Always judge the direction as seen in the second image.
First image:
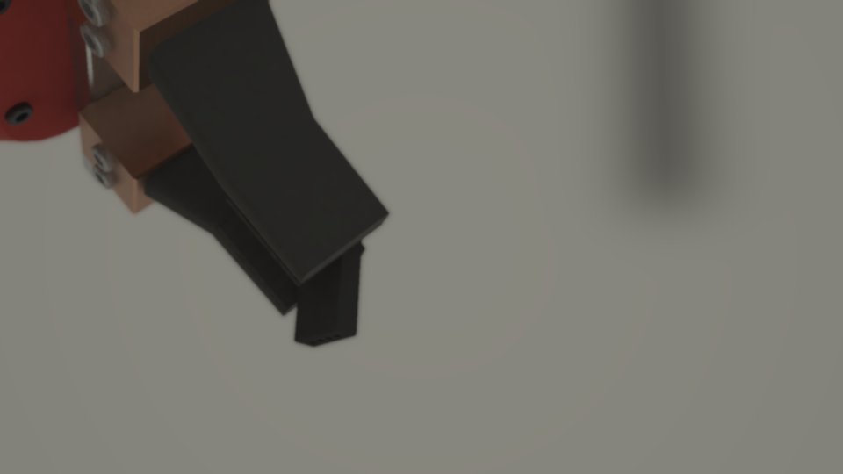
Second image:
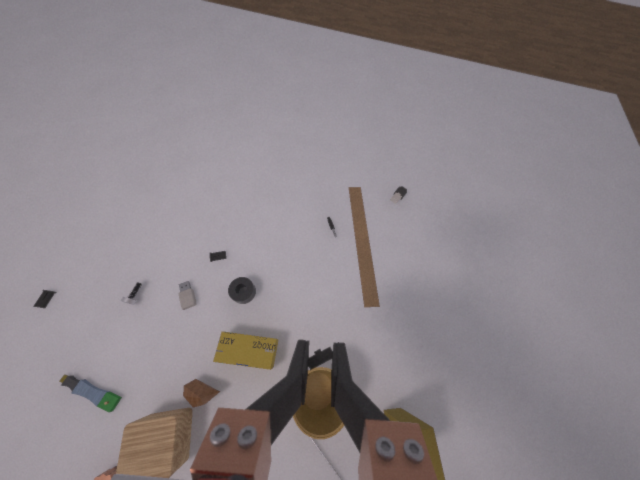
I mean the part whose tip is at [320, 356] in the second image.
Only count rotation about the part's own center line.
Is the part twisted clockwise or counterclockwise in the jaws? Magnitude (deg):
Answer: Counterclockwise, 29°
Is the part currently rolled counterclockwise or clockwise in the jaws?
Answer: Counterclockwise
